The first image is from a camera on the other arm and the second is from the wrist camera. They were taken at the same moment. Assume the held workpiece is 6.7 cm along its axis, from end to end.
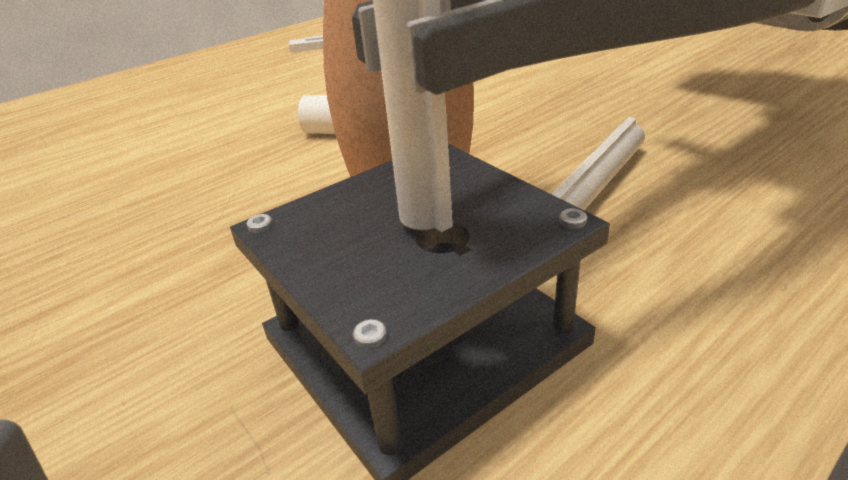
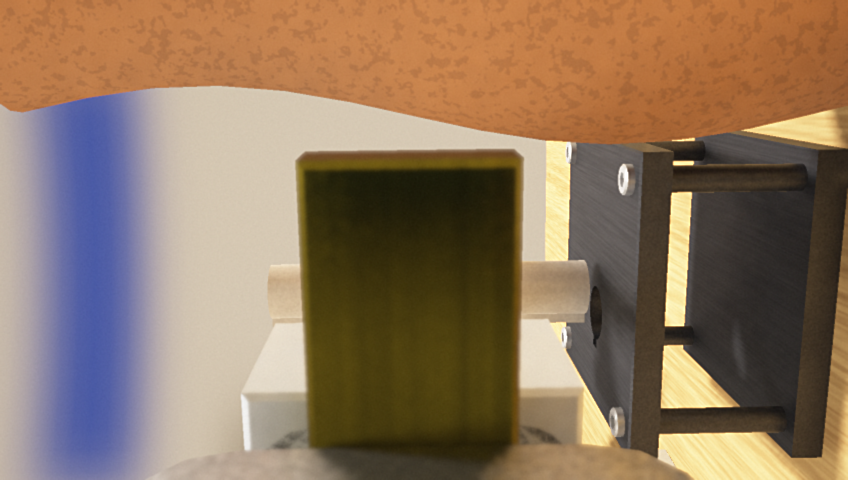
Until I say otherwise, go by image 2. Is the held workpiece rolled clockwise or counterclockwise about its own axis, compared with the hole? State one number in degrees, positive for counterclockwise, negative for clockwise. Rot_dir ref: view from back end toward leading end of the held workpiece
-1

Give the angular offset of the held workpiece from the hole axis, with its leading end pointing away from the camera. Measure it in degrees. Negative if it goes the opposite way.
0

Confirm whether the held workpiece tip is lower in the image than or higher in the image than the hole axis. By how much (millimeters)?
Higher, 5.7 mm

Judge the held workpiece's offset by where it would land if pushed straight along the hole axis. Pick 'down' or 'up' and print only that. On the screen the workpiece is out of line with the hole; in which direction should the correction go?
down

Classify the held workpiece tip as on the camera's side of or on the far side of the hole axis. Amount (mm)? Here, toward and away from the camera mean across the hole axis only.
Camera's side, 1.9 mm

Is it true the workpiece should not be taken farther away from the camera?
No
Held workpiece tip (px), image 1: (425, 214)
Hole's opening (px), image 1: (442, 237)
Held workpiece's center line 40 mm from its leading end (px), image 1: (408, 25)
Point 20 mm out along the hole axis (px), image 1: (436, 152)
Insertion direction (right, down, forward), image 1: [0.08, 0.81, 0.58]
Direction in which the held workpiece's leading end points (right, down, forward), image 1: [0.08, 0.81, 0.58]
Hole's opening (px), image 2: (595, 312)
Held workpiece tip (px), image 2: (584, 286)
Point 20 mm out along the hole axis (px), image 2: (504, 314)
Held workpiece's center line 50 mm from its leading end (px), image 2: (352, 290)
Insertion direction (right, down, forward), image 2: [1.00, -0.01, 0.02]
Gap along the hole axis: 2.8 mm
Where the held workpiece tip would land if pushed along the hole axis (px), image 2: (596, 286)
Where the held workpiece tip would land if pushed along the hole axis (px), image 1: (426, 225)

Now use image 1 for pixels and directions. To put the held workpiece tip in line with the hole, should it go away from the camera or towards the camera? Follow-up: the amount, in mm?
Towards, 5.0 mm
